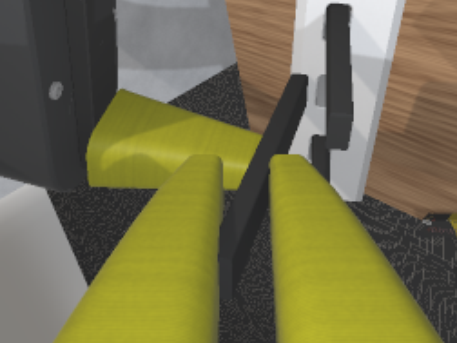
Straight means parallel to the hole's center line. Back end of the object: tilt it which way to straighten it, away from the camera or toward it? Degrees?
Away from the camera, 11°

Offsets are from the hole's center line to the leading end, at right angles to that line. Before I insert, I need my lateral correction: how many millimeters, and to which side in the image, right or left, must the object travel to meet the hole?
6.8 mm, right

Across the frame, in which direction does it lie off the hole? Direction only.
left

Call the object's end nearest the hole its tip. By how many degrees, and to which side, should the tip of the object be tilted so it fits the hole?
9° to the left

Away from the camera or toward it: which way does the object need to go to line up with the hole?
away

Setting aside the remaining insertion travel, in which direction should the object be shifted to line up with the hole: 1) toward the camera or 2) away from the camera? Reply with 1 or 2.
2

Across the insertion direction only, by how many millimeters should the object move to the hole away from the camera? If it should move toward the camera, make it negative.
+1.5 mm
